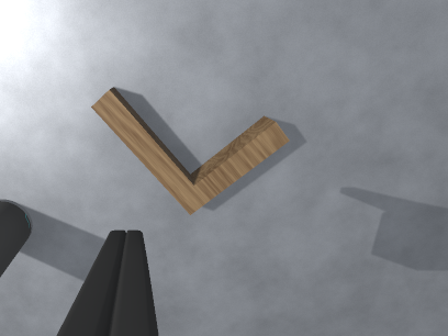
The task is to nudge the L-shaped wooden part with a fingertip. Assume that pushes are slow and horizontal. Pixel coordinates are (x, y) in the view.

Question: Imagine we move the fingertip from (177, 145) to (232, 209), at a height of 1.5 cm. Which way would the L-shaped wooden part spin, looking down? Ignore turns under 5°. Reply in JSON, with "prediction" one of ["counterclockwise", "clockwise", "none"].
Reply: {"prediction": "none"}
